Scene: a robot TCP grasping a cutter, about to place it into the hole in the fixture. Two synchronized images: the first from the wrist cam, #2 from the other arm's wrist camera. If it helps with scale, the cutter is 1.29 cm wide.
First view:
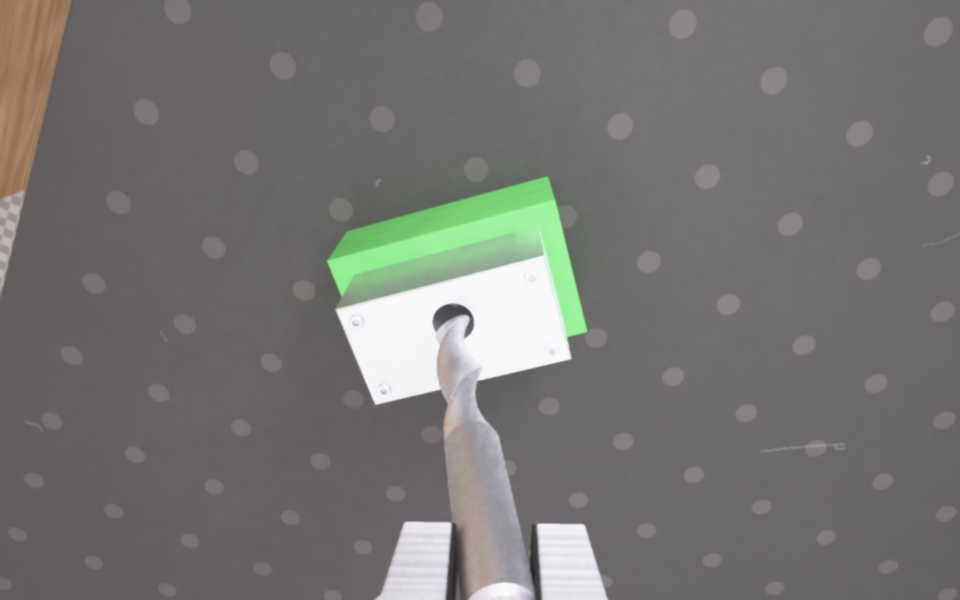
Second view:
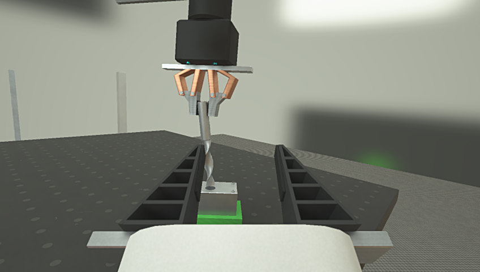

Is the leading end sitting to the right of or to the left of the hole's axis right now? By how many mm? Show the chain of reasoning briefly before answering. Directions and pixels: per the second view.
Leading end at [210, 185], hole at [210, 188]
Gap along the axis ≈ 3.9 mm
Pushed straight in, it lands at [210, 188]
Its miss has a component of 0.1 px right
Scale that way ≈ 0.76 px/mm
Offset = 0.1 / 0.76 = 0.1 mm
Final answer: 0.1 mm right
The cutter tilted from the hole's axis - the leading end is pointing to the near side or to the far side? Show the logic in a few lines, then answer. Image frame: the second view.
If it were straight, the cutter would be seen about 68° from end-on
It's seen about 71° from end-on
Its tail end leans 71 - 68 = 3° to the far side, so its leading end points to the near side
Final answer: Near side
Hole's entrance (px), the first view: [453, 322]
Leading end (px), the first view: [452, 327]
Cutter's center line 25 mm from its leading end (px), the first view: [458, 366]
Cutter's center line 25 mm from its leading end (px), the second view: [208, 166]
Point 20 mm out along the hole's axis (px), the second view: [211, 173]
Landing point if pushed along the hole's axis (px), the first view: [453, 322]
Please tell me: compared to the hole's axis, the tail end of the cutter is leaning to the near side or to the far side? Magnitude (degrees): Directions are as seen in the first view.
1° to the near side
